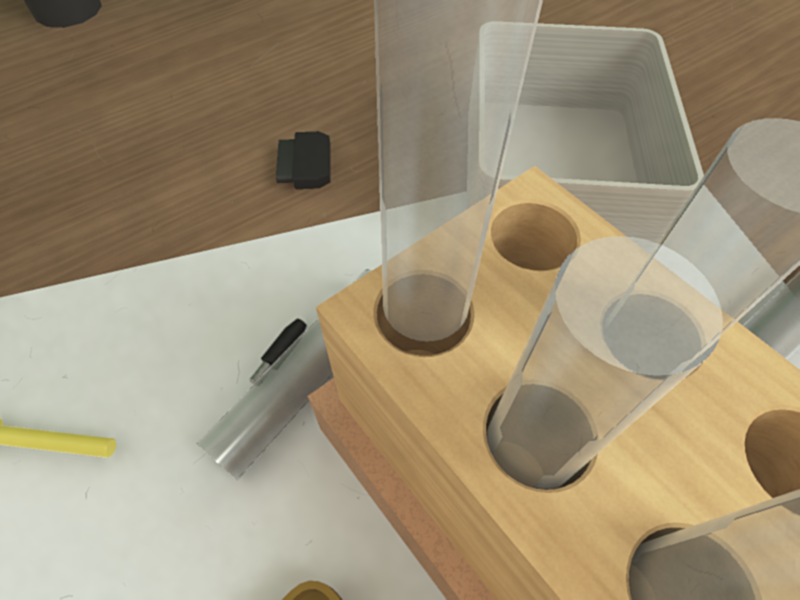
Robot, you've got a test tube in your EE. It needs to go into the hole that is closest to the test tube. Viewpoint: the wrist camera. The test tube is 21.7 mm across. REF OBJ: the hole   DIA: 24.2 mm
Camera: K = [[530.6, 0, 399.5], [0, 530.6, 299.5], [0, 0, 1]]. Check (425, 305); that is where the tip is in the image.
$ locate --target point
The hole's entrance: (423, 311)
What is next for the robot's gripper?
Move the test tube 1 mm nearer to the camera. Then guide it straight in.

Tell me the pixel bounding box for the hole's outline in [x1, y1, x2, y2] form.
[376, 272, 471, 354]

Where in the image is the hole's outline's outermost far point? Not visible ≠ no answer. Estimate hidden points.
(427, 272)

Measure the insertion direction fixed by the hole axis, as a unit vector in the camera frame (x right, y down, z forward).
[0.00, 0.52, 0.85]

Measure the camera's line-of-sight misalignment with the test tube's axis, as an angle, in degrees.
31.3°

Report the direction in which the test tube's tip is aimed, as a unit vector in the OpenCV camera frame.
[-0.01, 0.52, 0.85]

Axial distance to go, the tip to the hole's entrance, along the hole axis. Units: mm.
1 mm

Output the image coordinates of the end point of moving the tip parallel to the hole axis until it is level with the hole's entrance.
(425, 307)

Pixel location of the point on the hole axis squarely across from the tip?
(424, 308)

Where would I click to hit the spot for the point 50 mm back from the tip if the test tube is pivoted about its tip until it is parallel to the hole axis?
(438, 156)
